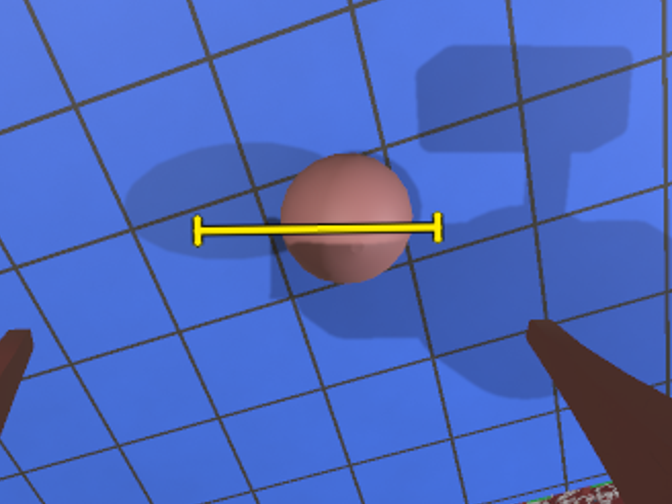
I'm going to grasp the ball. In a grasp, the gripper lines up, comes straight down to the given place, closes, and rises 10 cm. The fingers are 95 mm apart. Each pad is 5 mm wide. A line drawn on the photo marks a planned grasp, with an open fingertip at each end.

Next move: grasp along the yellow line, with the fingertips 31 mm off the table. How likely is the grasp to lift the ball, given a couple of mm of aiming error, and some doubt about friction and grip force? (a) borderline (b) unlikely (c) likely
c
